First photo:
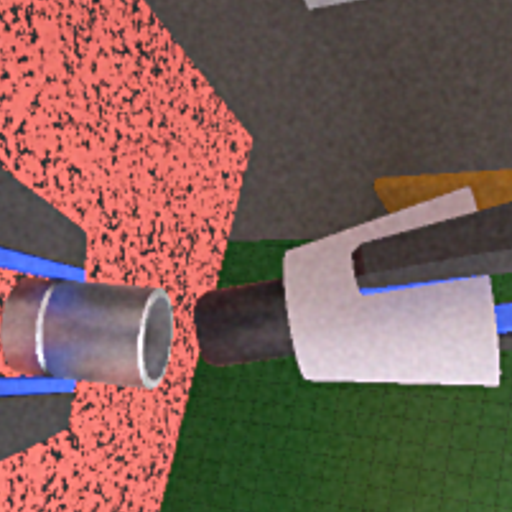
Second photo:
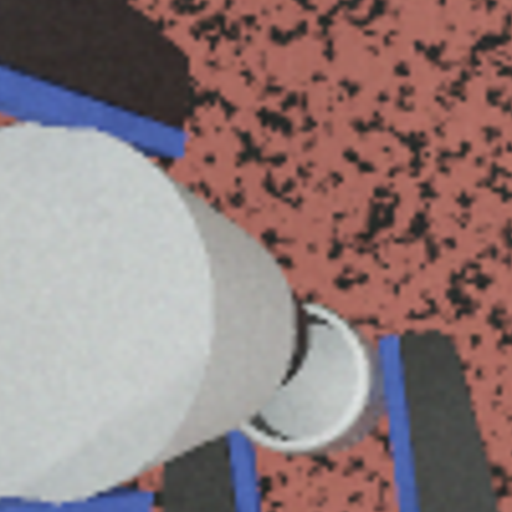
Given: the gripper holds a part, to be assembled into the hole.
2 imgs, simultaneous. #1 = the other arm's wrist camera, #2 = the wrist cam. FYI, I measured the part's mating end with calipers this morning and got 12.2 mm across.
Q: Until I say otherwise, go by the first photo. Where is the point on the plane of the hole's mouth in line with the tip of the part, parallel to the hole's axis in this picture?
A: (167, 326)
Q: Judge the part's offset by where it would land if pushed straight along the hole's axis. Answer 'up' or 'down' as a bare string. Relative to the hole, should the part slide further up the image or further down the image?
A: down
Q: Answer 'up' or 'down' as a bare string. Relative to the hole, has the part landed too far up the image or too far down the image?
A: up
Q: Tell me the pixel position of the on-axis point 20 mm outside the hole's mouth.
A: (285, 351)
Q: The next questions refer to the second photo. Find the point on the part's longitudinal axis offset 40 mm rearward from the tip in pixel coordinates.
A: (50, 314)
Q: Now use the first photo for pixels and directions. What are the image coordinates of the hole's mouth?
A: (158, 338)
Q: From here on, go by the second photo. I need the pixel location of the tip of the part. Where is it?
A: (258, 334)
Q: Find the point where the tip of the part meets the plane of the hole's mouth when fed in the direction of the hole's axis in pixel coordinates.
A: (268, 339)
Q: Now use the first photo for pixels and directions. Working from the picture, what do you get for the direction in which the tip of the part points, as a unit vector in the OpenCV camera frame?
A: [-0.95, 0.14, 0.29]
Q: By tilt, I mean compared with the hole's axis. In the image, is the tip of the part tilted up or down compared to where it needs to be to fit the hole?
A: down
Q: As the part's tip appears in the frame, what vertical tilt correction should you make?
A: Tip tilted up
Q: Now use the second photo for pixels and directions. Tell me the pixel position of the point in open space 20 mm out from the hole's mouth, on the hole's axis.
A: (261, 363)
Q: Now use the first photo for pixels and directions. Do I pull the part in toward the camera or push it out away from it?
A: Pull it in toward the camera, 4.1 mm.
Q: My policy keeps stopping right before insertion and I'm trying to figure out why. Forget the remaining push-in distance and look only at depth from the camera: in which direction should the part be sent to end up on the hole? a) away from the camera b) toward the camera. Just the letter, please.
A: b
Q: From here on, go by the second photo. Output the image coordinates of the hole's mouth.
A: (292, 375)
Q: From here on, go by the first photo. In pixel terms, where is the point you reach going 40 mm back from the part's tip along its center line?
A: (467, 288)
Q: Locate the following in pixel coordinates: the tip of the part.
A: (203, 330)
